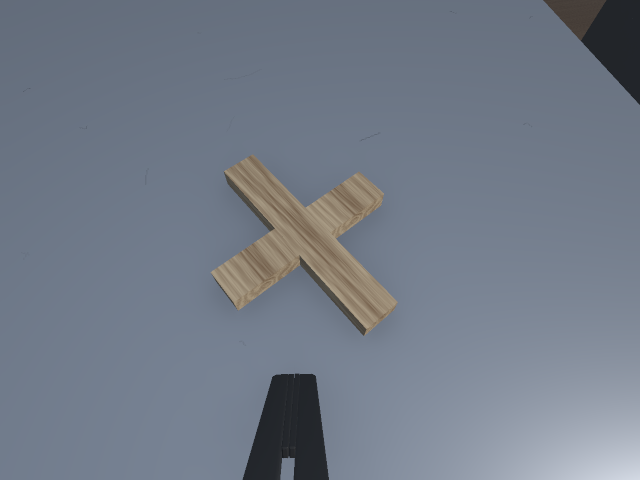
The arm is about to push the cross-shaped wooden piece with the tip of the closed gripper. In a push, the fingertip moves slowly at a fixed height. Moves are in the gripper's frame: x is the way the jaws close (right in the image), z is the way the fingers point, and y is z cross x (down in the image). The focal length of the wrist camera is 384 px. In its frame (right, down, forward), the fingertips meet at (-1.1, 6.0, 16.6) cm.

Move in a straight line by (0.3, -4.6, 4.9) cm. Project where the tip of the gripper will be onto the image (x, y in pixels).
(301, 242)

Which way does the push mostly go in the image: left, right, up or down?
up

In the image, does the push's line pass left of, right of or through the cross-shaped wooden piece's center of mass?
Through it

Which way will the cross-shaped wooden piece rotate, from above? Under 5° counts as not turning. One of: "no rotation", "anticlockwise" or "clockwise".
no rotation
